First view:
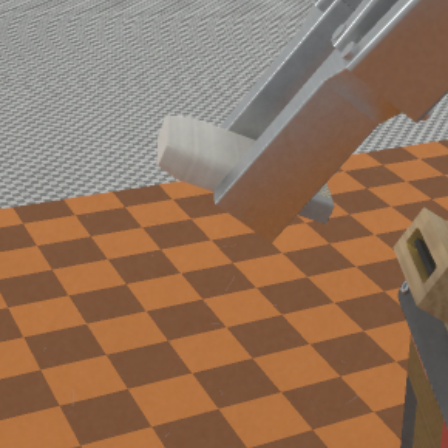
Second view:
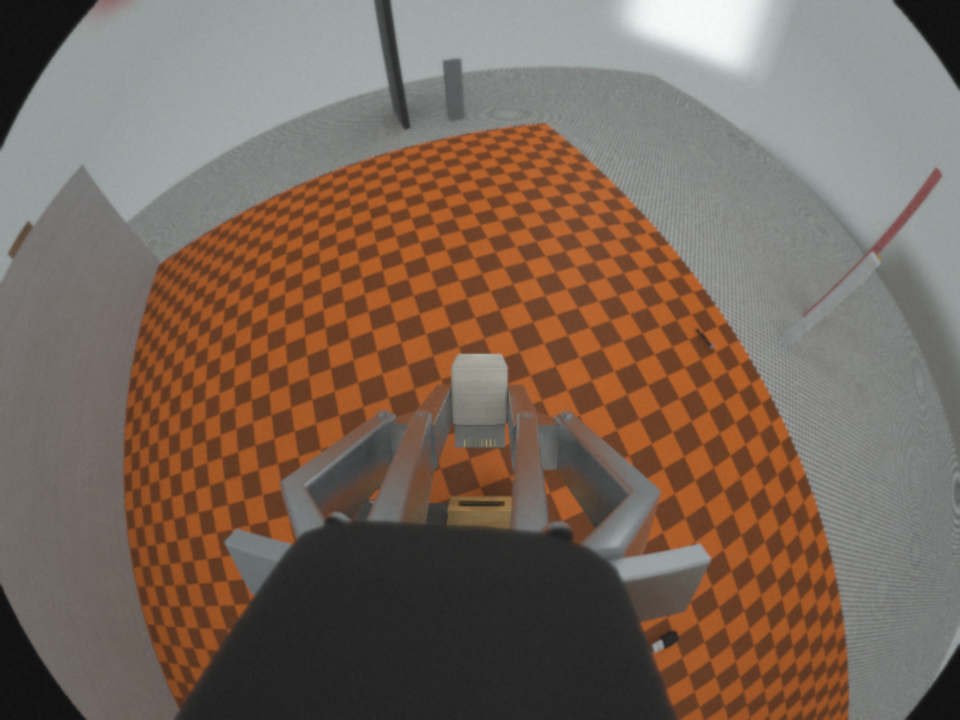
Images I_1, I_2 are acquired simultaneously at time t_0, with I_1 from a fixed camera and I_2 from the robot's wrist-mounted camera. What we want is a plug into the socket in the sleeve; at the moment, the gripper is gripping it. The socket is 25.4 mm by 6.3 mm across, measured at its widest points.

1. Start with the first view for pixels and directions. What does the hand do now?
Tilt the plug's tail end 11.2° toward the top of the picture and 3.1° toward the viewer, pivoting on its tip. Then guide it straight in.
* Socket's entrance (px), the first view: [420, 254]
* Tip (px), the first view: [324, 196]
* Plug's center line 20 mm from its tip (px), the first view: [256, 172]
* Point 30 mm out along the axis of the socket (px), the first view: [334, 202]
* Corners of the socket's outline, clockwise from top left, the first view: [417, 226], [437, 267], [423, 284], [405, 242]
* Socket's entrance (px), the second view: [481, 503]
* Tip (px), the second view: [480, 446]
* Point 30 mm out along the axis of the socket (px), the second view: [480, 453]
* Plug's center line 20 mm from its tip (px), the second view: [479, 407]
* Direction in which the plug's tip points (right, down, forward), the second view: [0.01, 1.00, -0.07]
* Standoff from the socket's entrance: 33.6 mm
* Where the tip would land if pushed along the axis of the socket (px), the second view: [481, 503]
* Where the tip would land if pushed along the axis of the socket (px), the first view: [420, 254]
